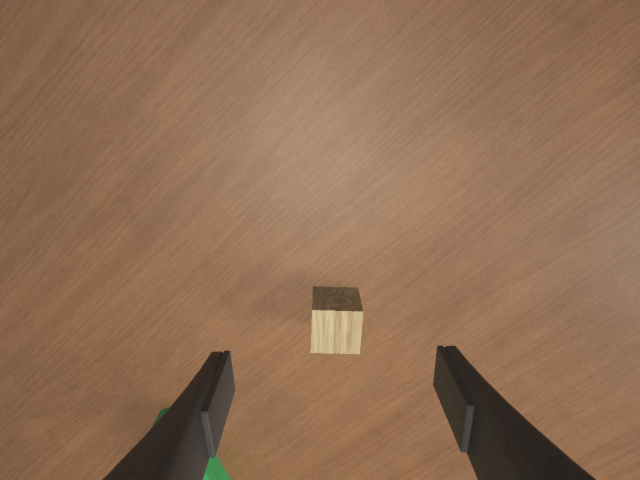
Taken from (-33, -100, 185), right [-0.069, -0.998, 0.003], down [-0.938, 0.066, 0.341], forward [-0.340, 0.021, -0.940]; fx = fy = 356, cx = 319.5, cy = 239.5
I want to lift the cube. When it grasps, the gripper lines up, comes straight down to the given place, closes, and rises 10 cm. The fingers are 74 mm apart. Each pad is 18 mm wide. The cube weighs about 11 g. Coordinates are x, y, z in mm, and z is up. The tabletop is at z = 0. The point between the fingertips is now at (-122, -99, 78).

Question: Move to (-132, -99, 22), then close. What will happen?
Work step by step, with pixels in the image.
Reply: Open fingertips: (260, 312) and (401, 309)
Their height above the table: 22 mm
Way in: clear.
The fingers overlap it by 4 mm from their tips.
Width at the pads: 26 mm
Once gripped, the pads press on it head-on.
Weight: about 11 g
Center of mass: (335, 318), 9 mm horizontally from the middle of where it's gripped
The pads can hold that.
Answer: It's held firmly, and lifts cleanly.
